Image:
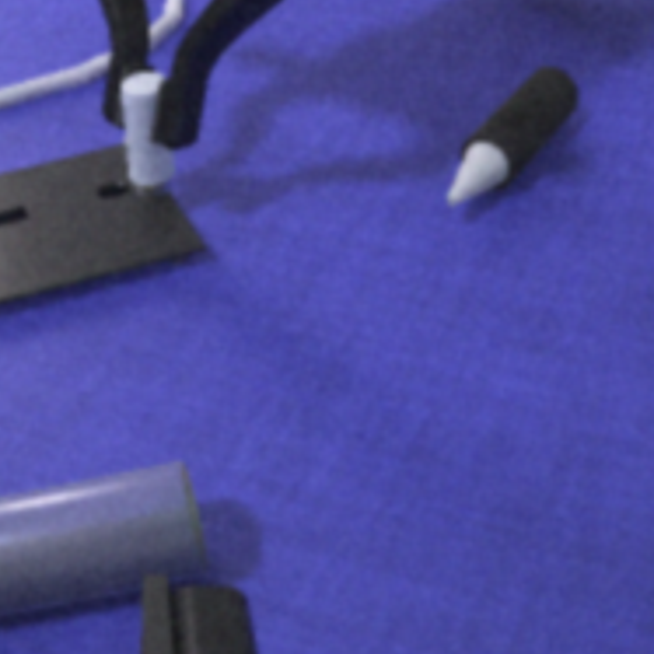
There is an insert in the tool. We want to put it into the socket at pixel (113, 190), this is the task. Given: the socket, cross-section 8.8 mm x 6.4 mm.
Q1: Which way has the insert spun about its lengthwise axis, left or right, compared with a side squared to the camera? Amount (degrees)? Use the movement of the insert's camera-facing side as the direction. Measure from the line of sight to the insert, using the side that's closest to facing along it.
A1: Hard to tell from this view: somewhere between 11 deg right and 60 deg right. I'd look again from closer, or from another side.
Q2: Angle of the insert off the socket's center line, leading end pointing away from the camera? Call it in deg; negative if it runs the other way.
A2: 7
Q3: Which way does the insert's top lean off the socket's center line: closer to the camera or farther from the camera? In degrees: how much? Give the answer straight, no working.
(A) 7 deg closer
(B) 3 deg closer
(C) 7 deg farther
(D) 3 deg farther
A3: A
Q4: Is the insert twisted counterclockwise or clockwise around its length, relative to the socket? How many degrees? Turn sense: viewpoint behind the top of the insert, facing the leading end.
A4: Unclear from this view: somewhere between 12 deg clockwise and 37 deg counterclockwise. I'd look again from closer, or from another side.
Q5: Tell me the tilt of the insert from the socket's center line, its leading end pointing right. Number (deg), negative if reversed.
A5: -2
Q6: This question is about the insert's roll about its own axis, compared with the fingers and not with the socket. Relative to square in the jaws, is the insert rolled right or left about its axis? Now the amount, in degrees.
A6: Unclear from this view: probably between 56 deg left and 8 deg left. I'd look again from closer, or from another side.
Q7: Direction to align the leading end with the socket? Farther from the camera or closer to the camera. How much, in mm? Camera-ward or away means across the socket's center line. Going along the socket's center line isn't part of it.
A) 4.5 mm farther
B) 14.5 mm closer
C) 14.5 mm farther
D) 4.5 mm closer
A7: A
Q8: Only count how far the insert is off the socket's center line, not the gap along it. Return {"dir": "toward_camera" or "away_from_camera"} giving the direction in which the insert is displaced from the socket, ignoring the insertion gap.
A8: {"dir": "toward_camera"}
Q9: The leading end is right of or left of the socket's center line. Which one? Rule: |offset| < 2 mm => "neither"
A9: right
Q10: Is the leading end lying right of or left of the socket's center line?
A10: right
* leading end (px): x=153, y=190
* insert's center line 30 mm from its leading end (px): x=145, y=89
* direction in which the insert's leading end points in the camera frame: [0.08, 0.79, 0.60]
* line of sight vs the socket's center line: 59 deg
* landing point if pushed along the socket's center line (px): x=153, y=194
